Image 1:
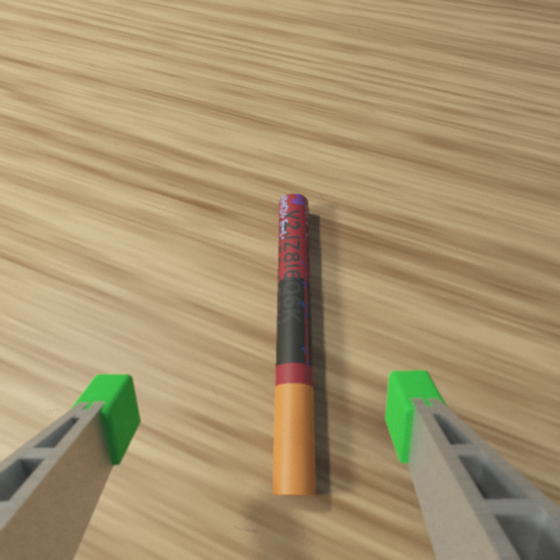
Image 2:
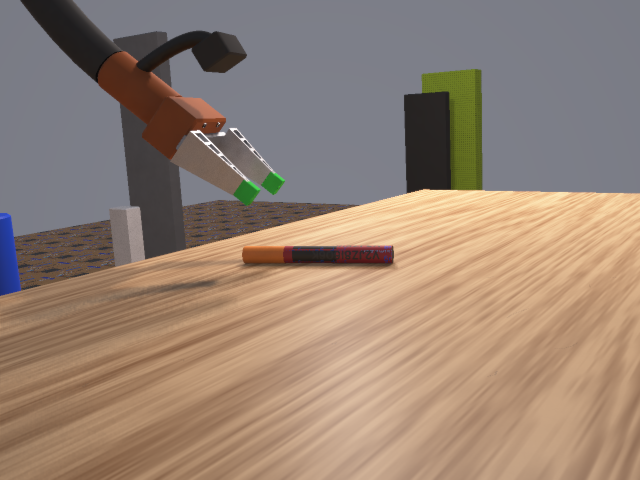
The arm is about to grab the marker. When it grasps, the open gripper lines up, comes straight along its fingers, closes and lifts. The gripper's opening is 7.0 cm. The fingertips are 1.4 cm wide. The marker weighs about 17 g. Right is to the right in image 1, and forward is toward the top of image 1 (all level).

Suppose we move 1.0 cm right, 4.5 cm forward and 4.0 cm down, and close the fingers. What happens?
The fingers miss it, and close on air.

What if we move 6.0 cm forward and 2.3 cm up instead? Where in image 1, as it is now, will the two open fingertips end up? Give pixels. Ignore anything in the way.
(145, 182) and (376, 177)

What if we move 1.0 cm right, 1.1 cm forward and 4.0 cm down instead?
(203, 392) and (388, 390)

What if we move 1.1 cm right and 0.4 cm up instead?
(171, 395) and (430, 392)

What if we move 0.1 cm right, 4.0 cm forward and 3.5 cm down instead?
(186, 318) and (359, 315)

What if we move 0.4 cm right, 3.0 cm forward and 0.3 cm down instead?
(167, 306) and (385, 303)

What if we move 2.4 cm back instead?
(121, 497) and (399, 495)

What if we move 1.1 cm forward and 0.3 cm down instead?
(146, 364) and (380, 361)
